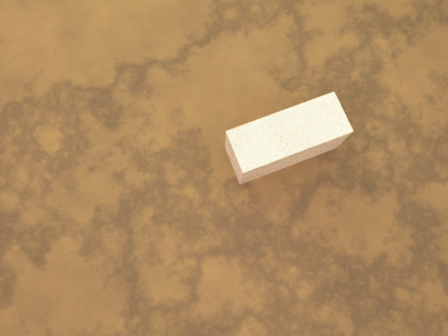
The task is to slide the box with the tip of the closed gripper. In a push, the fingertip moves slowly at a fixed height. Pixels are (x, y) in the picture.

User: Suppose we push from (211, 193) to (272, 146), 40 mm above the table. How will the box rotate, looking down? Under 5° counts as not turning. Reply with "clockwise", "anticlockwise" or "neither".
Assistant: neither
